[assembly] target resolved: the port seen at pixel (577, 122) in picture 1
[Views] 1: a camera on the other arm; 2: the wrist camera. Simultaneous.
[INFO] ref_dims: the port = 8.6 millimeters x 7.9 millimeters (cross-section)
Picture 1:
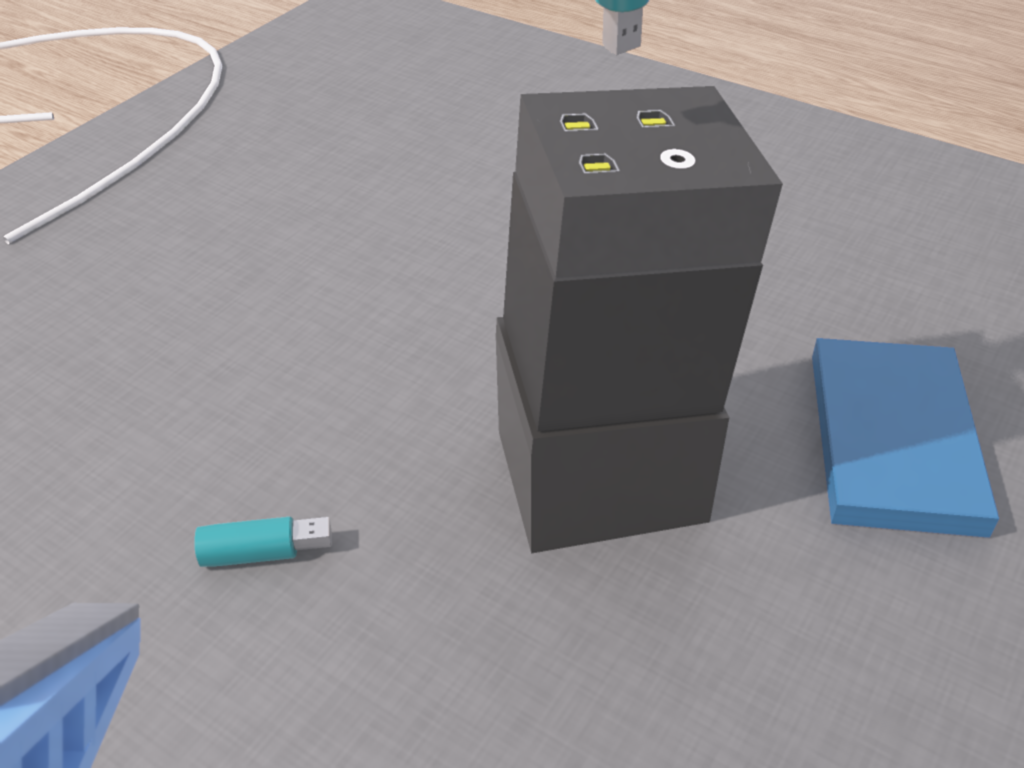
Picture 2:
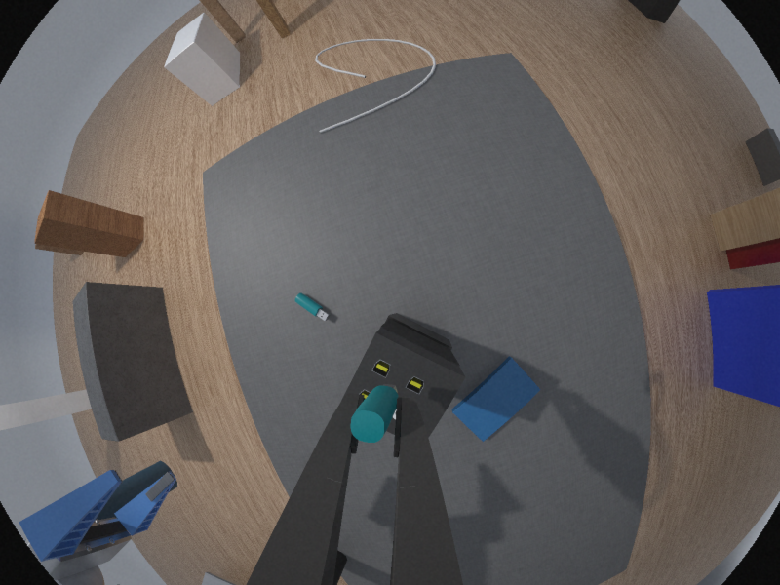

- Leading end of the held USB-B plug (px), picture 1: [619, 46]
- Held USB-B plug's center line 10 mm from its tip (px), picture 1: [621, 8]
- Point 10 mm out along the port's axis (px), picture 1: [581, 88]
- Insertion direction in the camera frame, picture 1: [-0.06, 0.73, 0.68]
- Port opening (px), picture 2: [381, 368]
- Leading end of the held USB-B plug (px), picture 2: [389, 391]
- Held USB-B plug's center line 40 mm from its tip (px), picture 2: [369, 423]
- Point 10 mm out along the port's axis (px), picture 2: [379, 373]
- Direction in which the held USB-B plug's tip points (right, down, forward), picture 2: [0.18, 0.05, 0.98]
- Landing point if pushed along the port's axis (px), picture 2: [393, 377]
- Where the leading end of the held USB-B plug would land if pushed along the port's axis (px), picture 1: [609, 124]
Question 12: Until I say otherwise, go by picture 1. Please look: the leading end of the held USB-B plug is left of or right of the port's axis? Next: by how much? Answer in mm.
Right, 8.5 mm
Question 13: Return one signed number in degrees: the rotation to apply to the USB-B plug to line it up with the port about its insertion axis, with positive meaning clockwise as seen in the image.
22.9
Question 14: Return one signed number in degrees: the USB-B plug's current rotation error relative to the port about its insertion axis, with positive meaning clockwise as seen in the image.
-22.9
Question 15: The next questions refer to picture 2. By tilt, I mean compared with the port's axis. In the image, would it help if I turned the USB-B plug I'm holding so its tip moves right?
No
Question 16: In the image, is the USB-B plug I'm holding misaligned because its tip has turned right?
Yes
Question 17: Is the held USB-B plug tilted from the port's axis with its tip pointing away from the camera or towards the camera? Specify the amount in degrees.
Away, 0.7°
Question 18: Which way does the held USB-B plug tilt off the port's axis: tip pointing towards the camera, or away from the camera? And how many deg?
Away, 0.7°
